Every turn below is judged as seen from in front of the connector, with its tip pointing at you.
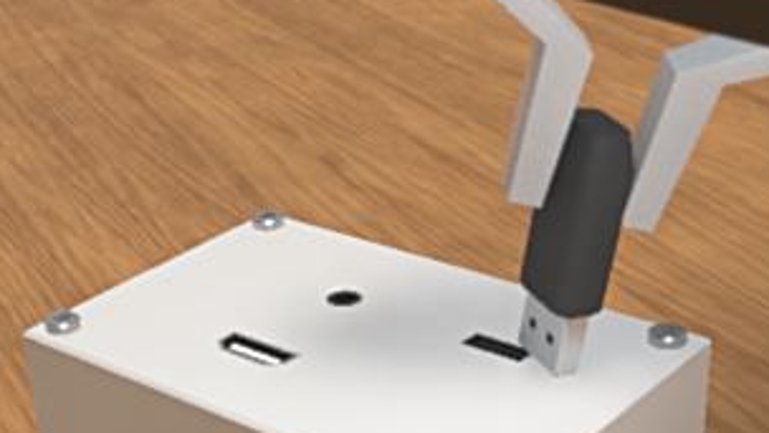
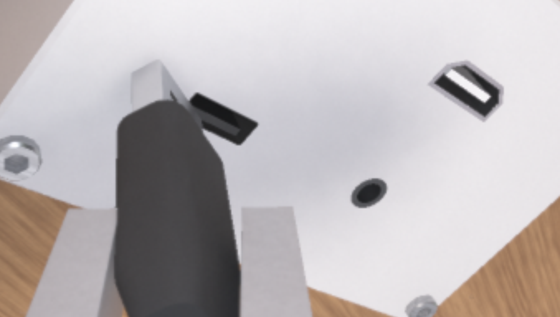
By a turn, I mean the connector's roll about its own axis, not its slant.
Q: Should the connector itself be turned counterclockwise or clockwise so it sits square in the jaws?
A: counterclockwise
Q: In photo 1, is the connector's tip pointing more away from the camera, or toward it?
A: away
